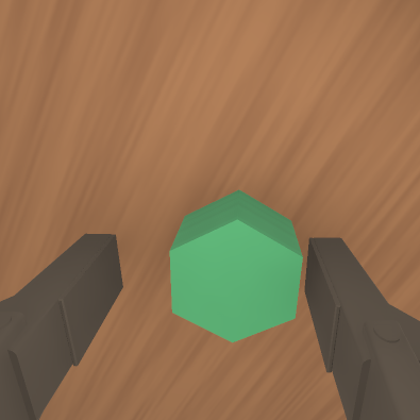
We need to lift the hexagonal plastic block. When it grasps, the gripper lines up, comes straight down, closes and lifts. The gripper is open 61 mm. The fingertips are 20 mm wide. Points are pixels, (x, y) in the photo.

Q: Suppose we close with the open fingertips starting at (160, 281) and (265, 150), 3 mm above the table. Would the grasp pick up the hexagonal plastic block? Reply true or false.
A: true
